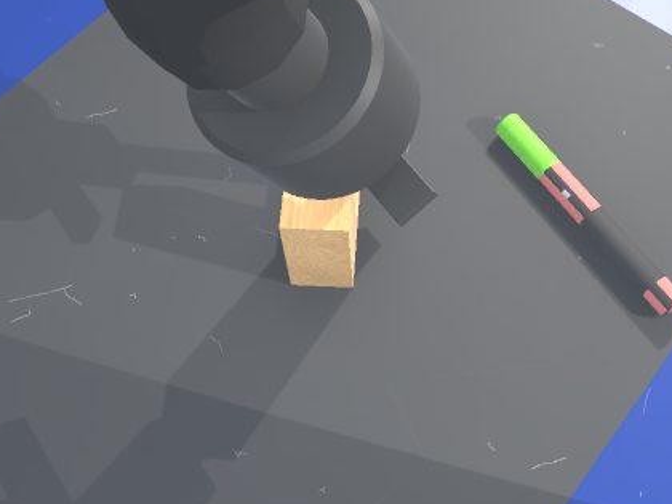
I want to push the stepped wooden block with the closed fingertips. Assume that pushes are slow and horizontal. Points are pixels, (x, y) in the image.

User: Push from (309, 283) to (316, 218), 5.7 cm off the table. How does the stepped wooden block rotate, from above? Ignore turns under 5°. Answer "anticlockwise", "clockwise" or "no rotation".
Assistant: no rotation
